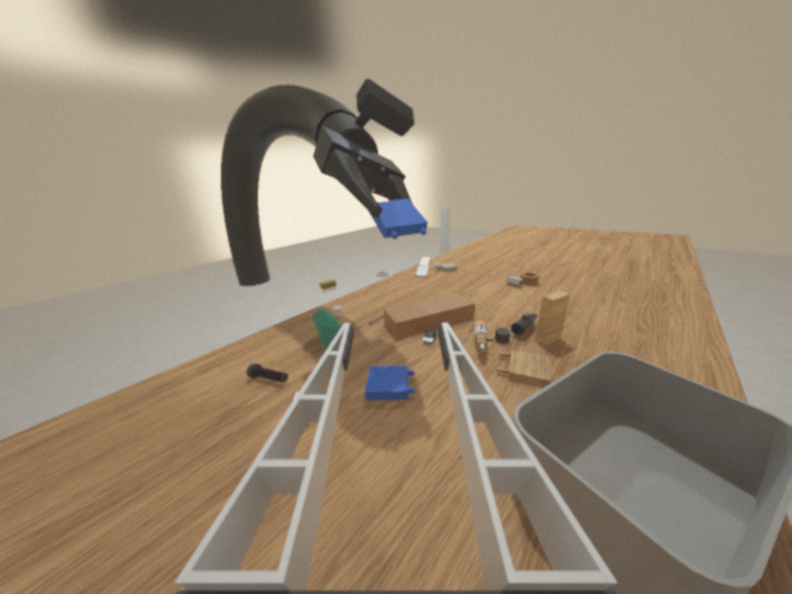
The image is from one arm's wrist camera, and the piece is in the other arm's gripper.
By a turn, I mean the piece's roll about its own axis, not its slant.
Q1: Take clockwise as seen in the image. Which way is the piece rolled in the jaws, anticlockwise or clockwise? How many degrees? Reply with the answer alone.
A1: 24° anticlockwise
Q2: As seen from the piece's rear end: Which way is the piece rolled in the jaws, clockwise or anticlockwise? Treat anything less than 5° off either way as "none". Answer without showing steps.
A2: clockwise
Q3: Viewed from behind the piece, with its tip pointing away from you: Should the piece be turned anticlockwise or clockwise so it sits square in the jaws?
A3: anticlockwise
